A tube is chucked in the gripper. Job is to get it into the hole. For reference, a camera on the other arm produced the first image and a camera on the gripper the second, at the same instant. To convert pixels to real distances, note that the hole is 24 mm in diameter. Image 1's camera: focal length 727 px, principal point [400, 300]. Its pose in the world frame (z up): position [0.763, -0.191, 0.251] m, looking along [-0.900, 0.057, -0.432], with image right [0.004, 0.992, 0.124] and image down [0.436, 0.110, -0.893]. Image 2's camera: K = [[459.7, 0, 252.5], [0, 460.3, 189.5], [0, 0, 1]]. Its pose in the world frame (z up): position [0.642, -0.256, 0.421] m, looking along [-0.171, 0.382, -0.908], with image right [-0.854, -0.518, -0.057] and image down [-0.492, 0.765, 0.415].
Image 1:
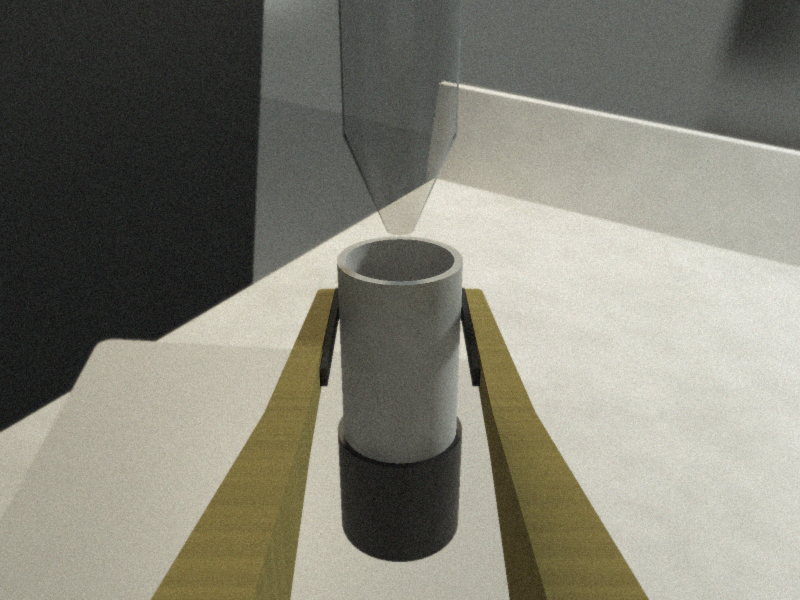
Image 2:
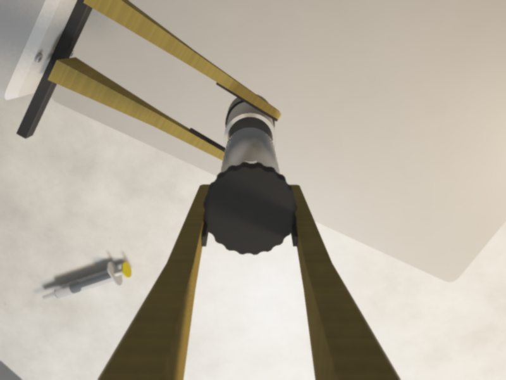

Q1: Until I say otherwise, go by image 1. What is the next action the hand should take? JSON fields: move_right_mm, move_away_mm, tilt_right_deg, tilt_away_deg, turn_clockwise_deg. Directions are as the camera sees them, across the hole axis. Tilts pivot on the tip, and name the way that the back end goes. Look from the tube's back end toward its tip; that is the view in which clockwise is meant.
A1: {"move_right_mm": 0.0, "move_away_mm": 0.0, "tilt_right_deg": 0, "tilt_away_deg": 0, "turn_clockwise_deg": 0}
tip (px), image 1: [399, 230]
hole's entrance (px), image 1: [399, 258]
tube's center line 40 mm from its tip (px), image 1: [399, 35]
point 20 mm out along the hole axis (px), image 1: [399, 170]
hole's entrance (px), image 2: [250, 139]
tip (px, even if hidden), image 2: [250, 142]
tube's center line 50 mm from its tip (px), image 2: [250, 168]
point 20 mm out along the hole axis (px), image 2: [250, 148]
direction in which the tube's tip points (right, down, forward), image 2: [-0.01, -0.32, 0.95]
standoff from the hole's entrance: 6.6 mm
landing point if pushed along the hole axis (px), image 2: [250, 139]
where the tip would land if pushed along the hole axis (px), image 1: [399, 258]
